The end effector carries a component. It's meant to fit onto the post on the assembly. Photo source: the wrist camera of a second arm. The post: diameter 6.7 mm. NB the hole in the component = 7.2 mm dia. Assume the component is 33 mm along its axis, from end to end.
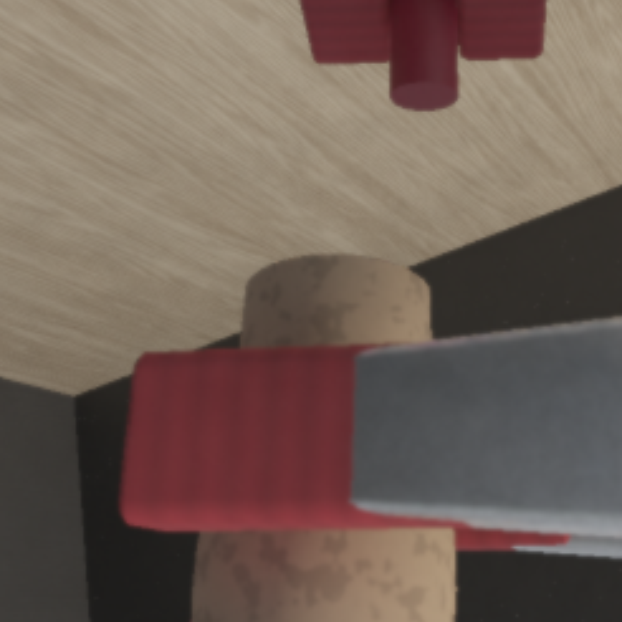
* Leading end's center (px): [338, 291]
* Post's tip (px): [424, 97]
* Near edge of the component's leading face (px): [335, 251]
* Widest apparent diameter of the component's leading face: 184 px
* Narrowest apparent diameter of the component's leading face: 73 px
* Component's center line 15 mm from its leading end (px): [330, 470]
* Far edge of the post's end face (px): [422, 111]
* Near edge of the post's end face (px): [425, 82]
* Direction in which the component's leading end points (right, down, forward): [0.00, -0.84, 0.54]
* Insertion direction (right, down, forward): [0.00, -0.91, 0.41]

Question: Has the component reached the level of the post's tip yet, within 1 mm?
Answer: No
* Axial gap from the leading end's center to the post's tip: 20.4 mm
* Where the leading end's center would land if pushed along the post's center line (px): [344, 76]
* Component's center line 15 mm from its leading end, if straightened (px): [333, 475]

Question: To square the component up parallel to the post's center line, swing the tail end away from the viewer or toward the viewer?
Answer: Away

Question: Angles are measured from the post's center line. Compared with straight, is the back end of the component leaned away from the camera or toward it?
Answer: Toward the camera

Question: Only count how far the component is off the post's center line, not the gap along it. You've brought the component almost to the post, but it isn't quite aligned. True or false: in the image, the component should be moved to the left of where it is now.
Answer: False

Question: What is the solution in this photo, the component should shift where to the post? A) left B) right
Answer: B

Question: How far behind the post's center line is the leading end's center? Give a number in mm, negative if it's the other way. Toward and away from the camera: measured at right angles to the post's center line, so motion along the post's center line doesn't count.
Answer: -4.5

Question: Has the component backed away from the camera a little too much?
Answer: No

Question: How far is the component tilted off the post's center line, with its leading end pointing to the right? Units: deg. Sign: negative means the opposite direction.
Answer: 1
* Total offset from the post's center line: 8.8 mm
